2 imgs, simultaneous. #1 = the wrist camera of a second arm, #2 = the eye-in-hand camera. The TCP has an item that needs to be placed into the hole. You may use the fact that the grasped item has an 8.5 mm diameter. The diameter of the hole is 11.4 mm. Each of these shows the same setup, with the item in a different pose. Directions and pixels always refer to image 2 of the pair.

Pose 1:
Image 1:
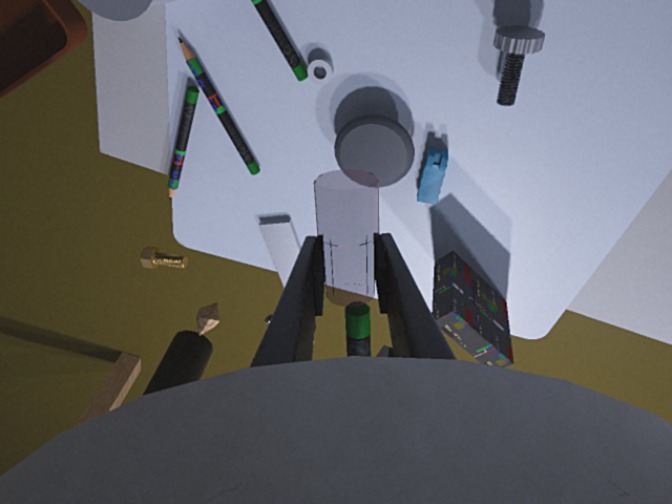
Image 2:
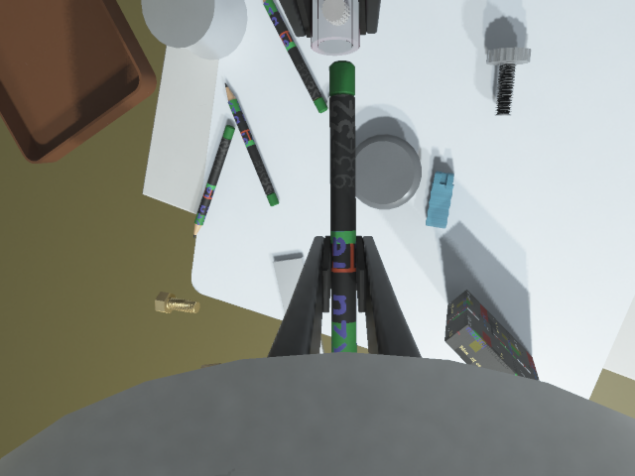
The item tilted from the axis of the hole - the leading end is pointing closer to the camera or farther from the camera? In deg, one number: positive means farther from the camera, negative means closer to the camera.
-0.1
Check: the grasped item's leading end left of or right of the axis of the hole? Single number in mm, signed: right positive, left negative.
+2.1
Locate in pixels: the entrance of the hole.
[335, 46]
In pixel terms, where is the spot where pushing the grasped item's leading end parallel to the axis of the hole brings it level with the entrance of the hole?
[341, 46]
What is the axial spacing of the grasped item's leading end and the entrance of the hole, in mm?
5.5 mm

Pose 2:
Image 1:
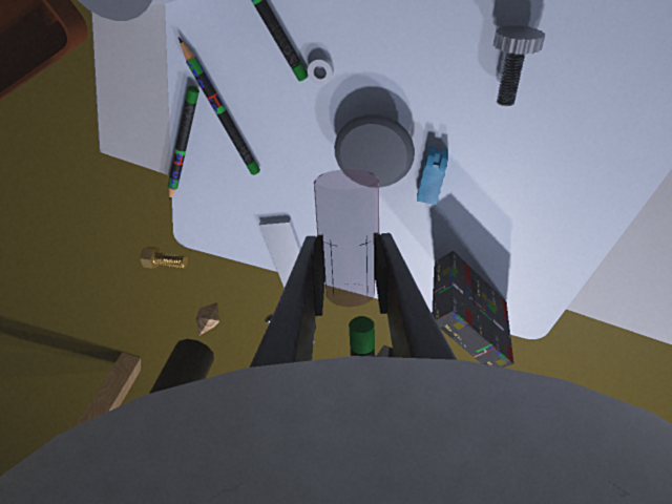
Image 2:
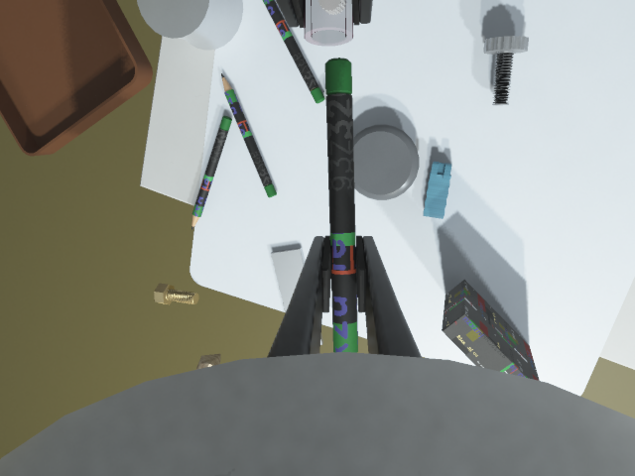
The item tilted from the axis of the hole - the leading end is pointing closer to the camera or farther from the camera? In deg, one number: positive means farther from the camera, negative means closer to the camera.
-3.3
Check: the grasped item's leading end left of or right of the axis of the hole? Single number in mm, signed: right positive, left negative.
+3.0
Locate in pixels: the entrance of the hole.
[328, 37]
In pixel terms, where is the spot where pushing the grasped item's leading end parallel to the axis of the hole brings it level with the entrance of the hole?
[337, 31]
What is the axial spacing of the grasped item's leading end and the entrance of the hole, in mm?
8.9 mm

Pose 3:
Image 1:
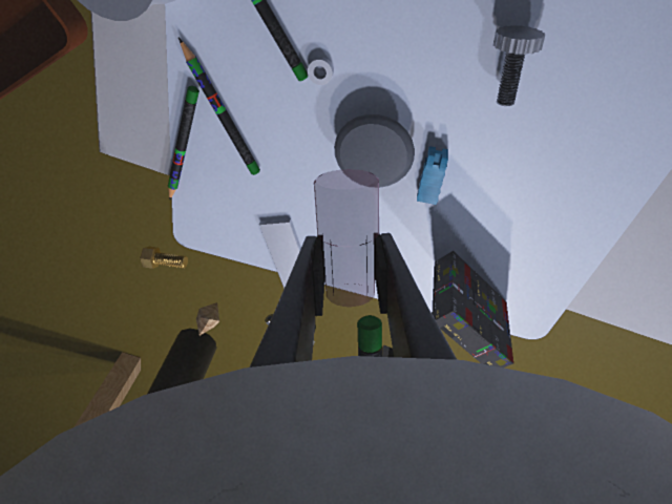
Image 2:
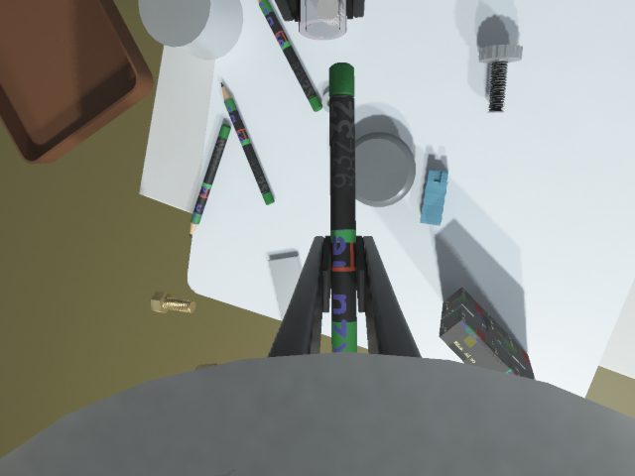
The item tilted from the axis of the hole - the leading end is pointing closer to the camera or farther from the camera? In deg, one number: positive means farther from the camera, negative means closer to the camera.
+1.1
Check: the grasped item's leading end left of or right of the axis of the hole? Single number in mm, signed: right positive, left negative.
+6.2
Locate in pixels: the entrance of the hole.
[322, 30]
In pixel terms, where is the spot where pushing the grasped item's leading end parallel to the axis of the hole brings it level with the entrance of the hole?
[341, 30]
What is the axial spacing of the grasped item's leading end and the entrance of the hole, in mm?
11.8 mm

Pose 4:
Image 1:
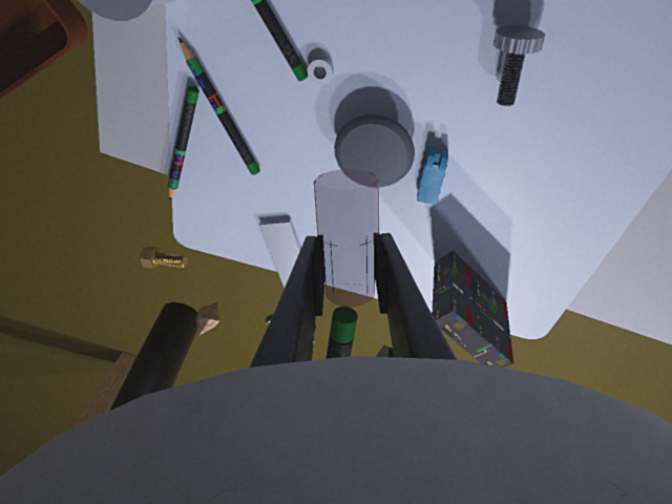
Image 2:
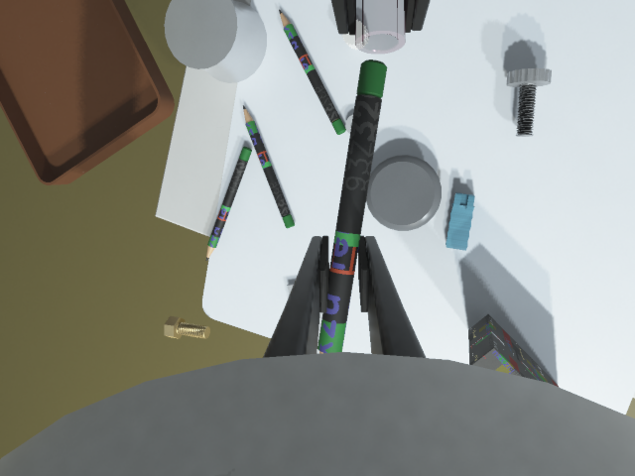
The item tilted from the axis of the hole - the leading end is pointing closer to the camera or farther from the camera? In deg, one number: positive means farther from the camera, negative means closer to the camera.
-7.6
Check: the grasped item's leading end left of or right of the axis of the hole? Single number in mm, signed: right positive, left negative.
-1.8
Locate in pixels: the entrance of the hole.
[380, 43]
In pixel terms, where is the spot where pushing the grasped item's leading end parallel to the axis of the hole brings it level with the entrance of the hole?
[374, 41]
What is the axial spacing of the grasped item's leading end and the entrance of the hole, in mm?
6.9 mm

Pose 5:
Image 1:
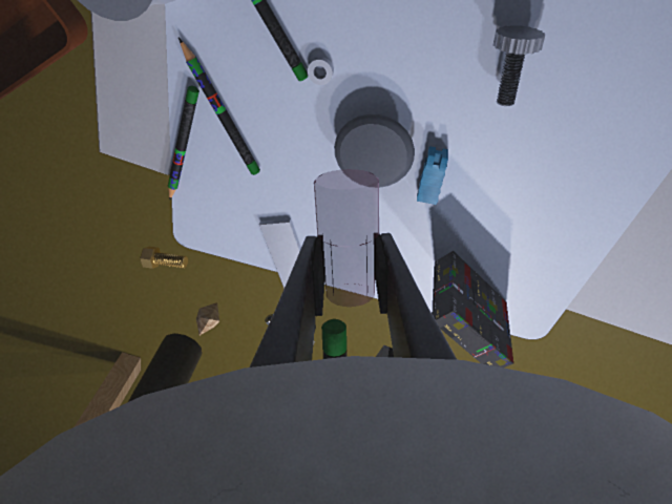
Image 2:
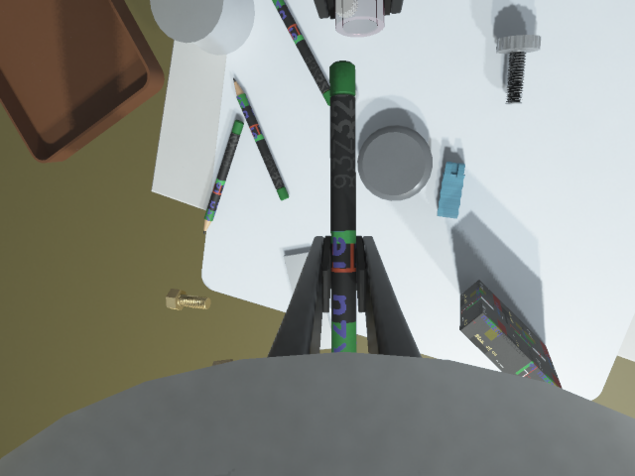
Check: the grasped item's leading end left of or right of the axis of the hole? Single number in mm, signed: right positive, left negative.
-6.0
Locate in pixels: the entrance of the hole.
[359, 27]
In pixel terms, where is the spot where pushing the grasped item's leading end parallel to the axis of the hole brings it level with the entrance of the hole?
[341, 27]
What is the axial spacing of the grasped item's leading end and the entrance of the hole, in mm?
11.8 mm

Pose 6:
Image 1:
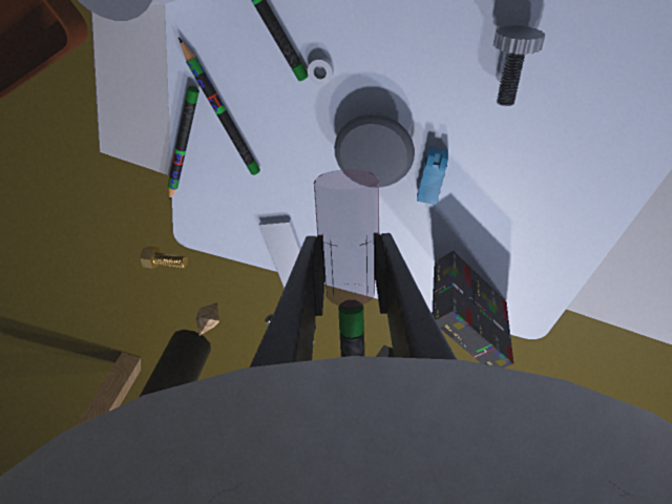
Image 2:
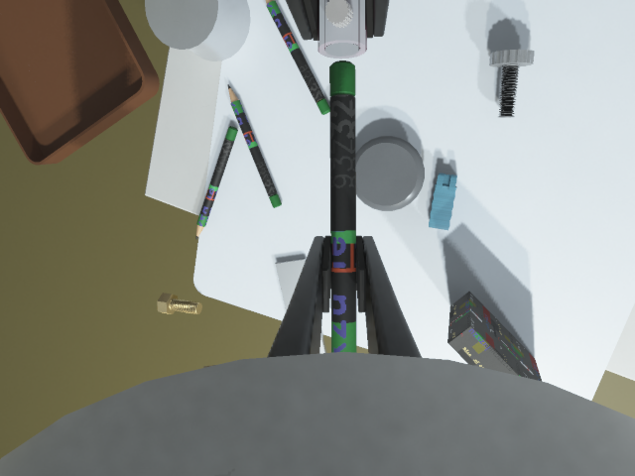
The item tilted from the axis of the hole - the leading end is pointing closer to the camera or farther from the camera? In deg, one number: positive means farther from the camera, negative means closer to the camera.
0.0
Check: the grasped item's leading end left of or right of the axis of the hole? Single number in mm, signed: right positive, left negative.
0.0
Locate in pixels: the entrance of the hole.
[342, 49]
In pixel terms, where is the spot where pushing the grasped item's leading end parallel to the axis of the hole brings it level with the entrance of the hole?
[342, 49]
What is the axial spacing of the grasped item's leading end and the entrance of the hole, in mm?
4.6 mm
